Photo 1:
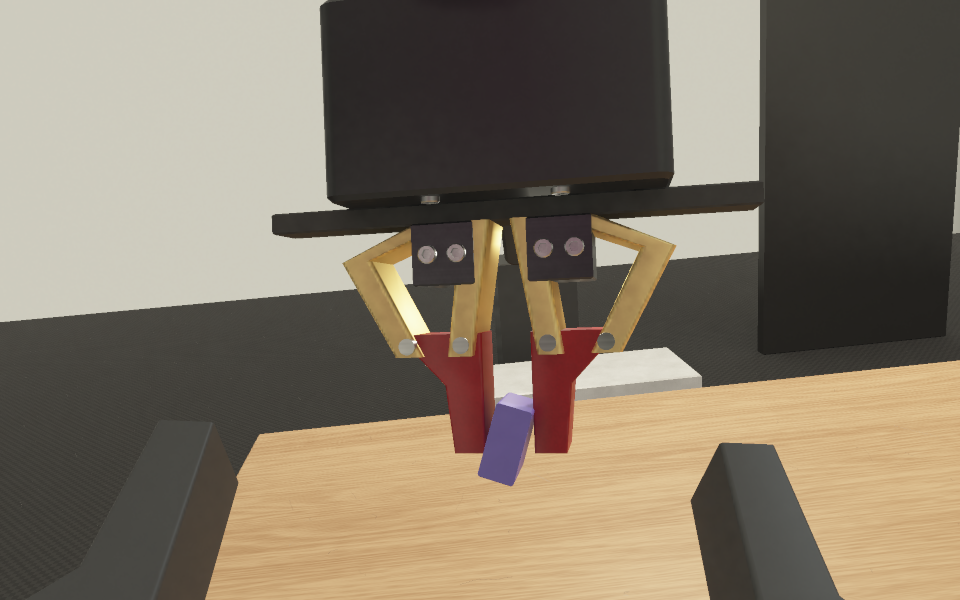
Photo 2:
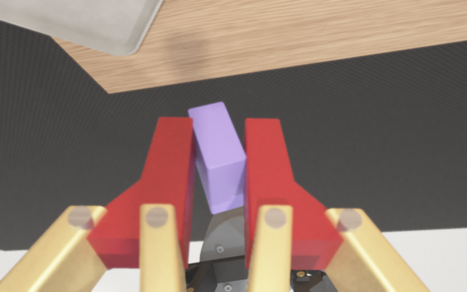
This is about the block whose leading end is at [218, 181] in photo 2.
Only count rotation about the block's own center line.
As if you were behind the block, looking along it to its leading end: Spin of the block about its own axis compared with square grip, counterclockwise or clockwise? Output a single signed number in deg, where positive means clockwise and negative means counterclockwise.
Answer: -17

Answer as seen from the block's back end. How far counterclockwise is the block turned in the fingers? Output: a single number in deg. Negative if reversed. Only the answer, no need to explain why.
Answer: 17

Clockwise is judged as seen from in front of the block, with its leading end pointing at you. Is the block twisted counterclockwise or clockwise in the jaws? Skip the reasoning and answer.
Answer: Clockwise

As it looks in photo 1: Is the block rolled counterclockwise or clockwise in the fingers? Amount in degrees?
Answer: 17 deg clockwise

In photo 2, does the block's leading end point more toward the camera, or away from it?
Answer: Away
